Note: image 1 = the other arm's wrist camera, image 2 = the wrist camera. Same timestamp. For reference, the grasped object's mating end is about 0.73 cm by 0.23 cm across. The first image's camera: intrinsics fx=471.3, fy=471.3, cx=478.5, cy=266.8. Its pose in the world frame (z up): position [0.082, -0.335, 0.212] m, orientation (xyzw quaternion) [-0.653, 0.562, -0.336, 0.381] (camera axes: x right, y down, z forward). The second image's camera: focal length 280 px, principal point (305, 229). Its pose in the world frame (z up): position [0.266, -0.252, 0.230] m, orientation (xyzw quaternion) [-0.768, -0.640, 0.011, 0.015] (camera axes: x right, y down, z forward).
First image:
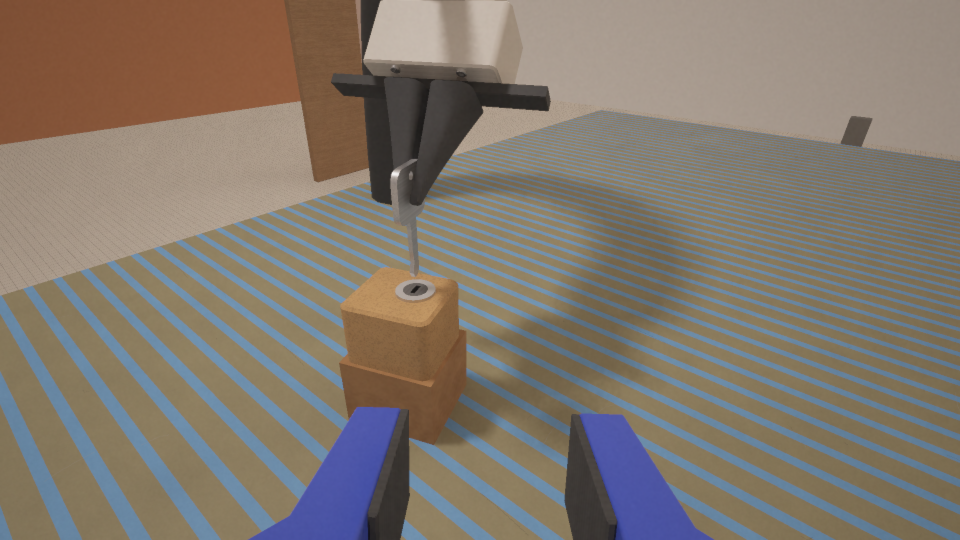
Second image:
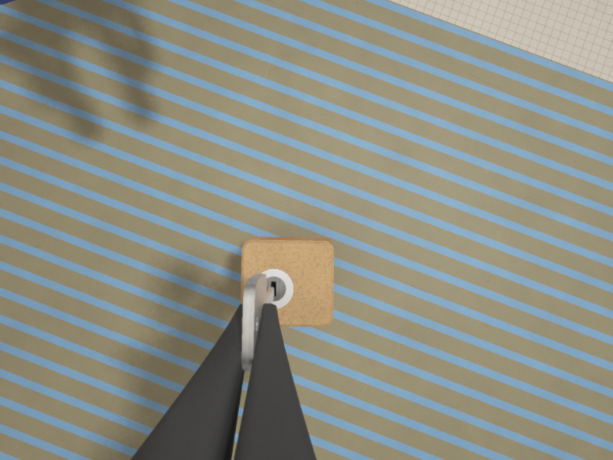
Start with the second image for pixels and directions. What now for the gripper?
It's lined up and straight, so slide it straight in.

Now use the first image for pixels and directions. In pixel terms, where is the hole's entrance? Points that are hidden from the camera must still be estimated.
(415, 289)

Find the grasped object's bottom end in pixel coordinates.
(414, 275)

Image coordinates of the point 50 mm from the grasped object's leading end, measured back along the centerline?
(408, 183)

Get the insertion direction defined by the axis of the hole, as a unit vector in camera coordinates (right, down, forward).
[-0.01, 0.87, 0.48]

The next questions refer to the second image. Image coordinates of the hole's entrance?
(273, 288)

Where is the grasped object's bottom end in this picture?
(271, 291)

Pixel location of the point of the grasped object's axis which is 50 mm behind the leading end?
(253, 320)

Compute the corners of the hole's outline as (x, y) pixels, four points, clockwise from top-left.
(271, 281), (276, 281), (276, 296), (270, 296)

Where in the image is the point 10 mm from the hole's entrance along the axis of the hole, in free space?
(271, 292)

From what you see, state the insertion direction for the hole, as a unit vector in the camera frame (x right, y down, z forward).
[0.00, 0.04, 1.00]

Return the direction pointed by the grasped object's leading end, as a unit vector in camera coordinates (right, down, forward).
[-0.01, 0.04, 1.00]

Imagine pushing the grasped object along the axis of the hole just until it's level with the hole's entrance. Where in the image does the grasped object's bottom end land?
(273, 288)

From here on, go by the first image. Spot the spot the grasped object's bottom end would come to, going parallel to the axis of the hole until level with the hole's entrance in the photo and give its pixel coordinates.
(415, 289)
